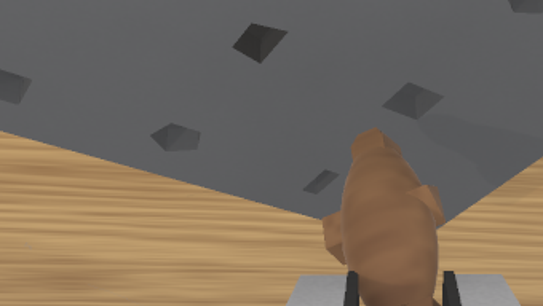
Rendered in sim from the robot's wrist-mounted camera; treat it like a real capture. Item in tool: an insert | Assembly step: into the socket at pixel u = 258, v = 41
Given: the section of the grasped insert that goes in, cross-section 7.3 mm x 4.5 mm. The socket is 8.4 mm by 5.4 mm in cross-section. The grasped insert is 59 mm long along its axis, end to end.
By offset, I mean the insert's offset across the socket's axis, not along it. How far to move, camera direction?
12.8 mm toward the camera.
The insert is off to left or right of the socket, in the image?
Right
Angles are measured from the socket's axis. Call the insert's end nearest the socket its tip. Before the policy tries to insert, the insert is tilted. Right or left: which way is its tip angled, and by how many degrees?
Left, 4 degrees
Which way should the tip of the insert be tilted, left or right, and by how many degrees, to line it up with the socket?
Right, 4 degrees
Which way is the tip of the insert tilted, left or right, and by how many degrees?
Left, 4 degrees
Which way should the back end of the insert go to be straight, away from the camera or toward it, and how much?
Away from the camera, 6 degrees.
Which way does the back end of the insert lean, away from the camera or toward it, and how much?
Toward the camera, 6 degrees.
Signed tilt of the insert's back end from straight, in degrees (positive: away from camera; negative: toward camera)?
-6°
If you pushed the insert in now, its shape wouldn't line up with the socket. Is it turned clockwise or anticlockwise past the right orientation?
It's turned clockwise past it.
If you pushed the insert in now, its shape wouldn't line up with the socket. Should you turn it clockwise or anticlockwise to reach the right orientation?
Turn it anticlockwise.
